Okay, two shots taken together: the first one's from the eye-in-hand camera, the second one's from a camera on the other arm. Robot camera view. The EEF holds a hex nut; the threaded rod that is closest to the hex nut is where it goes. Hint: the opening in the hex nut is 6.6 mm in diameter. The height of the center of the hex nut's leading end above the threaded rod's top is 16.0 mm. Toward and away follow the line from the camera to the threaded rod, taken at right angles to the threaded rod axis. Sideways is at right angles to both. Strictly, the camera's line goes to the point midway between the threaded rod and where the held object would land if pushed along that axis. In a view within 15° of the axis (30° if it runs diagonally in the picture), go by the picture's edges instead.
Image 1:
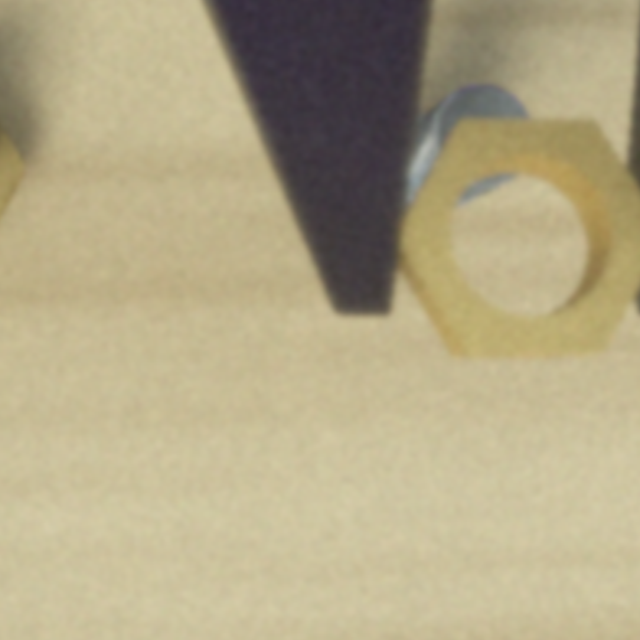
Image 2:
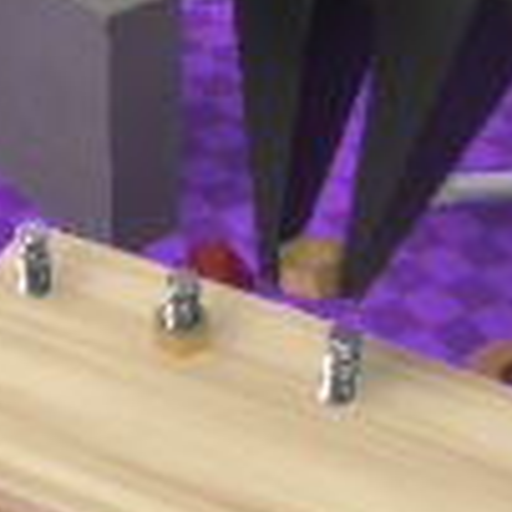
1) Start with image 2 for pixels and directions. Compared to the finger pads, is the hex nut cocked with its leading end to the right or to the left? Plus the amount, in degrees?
Unclear from this view: somewhere between 31° left and 9° right. A closer look or another angle would help.
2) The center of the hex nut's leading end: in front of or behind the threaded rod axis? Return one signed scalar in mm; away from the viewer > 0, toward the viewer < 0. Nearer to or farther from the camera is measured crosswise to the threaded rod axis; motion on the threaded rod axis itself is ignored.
-5.9
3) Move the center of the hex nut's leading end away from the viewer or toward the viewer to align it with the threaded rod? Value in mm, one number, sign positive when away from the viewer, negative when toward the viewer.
5.9
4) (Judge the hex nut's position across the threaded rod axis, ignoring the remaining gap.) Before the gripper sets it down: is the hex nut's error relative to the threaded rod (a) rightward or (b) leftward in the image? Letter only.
b
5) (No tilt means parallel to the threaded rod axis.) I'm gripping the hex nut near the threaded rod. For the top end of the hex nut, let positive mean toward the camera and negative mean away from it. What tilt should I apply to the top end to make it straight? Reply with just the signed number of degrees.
3
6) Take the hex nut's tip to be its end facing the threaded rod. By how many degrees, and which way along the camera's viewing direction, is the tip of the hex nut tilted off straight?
3° toward the camera
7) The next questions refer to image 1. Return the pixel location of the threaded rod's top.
(485, 135)
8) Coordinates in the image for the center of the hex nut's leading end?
(511, 247)
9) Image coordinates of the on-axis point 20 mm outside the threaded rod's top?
(620, 59)
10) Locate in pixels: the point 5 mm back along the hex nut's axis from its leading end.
(531, 235)
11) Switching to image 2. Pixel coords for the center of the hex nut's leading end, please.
(312, 279)
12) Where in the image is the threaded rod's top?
(345, 334)
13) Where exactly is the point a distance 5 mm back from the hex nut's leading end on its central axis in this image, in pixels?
(310, 253)
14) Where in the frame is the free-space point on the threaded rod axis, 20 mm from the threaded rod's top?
(356, 241)
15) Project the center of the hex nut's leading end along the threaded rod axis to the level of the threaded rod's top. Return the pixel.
(305, 353)
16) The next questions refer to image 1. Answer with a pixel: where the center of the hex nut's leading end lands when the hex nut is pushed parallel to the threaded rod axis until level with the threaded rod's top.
(420, 276)
